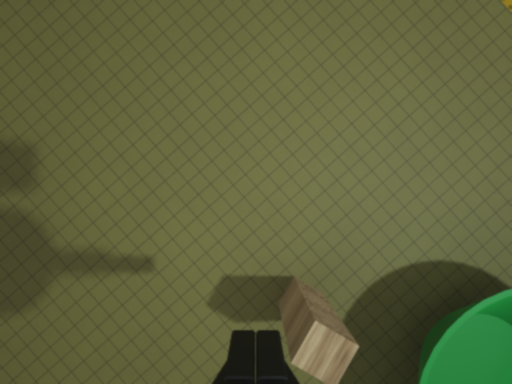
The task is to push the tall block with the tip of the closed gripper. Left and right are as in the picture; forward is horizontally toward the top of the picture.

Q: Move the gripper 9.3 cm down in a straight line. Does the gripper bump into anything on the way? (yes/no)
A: no
